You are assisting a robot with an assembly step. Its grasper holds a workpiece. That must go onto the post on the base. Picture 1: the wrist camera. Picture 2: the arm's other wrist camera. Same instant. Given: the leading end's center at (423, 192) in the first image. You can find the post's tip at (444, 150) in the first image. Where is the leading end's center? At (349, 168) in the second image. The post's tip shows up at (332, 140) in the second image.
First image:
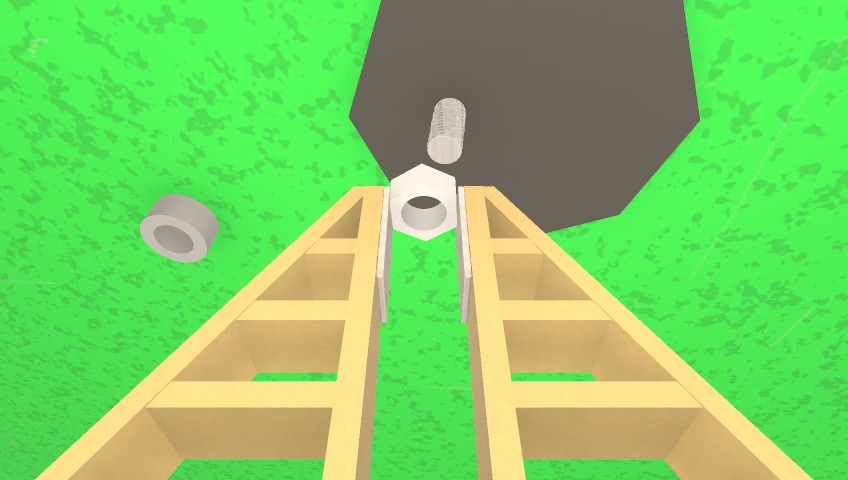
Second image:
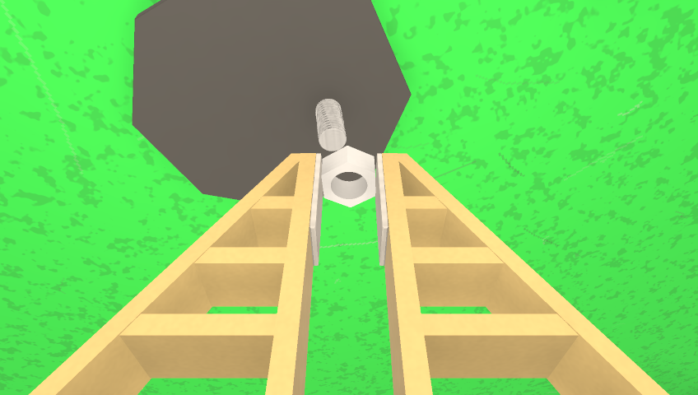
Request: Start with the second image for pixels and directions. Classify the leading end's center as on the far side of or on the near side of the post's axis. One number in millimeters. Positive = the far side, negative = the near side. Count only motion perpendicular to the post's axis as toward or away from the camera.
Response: 0
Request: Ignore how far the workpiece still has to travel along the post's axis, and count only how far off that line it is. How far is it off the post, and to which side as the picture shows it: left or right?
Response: 2 mm to the right
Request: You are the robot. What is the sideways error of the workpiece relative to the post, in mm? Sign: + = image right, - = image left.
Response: +2 mm
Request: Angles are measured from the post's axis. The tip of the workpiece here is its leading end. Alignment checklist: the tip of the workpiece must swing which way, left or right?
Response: left
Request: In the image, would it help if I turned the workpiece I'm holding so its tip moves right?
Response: No
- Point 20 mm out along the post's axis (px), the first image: (432, 232)
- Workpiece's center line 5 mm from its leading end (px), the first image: (423, 213)
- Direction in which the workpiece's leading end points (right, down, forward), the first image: [0.00, -0.69, 0.73]
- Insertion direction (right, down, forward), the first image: [0.11, -0.69, 0.71]
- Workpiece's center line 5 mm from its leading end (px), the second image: (349, 185)
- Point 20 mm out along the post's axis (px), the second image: (342, 205)
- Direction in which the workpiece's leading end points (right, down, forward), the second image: [0.00, -0.69, 0.73]
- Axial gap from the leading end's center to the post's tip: 10 mm
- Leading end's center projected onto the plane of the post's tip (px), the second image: (343, 137)
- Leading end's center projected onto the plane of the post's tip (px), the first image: (430, 153)
